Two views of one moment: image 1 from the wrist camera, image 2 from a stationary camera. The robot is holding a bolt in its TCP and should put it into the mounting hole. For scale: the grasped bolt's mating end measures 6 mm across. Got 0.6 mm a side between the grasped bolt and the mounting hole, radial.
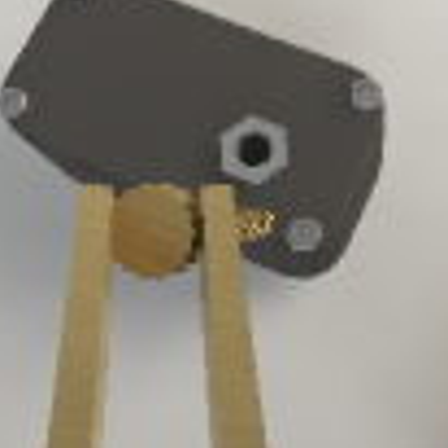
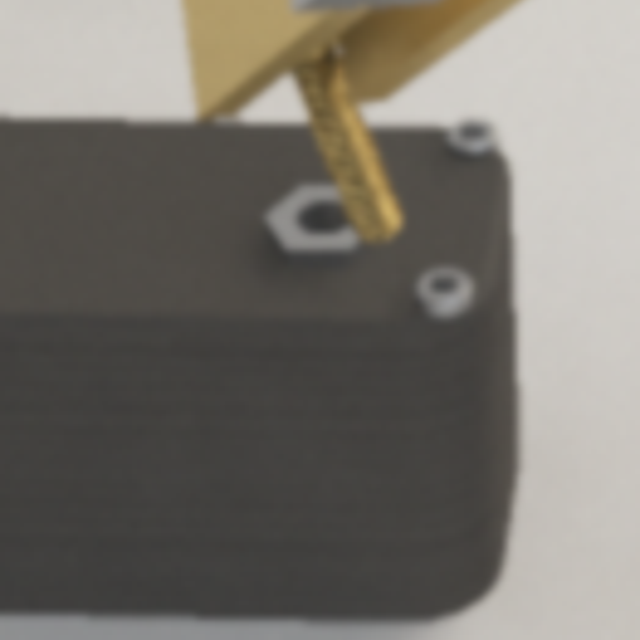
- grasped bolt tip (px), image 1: (258, 223)
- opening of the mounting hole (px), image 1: (253, 149)
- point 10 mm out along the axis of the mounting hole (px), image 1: (248, 137)
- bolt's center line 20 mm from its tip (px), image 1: (213, 227)
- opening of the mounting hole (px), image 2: (325, 217)
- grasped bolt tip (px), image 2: (378, 223)
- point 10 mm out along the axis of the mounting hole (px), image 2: (321, 149)
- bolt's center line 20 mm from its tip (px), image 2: (335, 117)
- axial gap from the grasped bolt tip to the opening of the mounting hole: 0.0100 m
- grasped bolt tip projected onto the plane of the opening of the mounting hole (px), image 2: (381, 293)
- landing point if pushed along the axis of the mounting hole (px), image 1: (263, 231)
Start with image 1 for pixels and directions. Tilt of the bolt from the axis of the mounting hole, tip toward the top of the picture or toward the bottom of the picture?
up
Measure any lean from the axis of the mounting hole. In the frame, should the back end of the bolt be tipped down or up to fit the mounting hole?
up
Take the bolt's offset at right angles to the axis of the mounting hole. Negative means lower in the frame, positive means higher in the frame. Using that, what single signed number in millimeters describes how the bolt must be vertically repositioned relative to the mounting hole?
+16.9 mm
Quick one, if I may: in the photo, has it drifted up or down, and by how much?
Down, 16.9 mm
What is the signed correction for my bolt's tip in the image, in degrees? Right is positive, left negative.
-16°
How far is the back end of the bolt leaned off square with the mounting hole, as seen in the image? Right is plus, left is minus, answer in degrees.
-16°
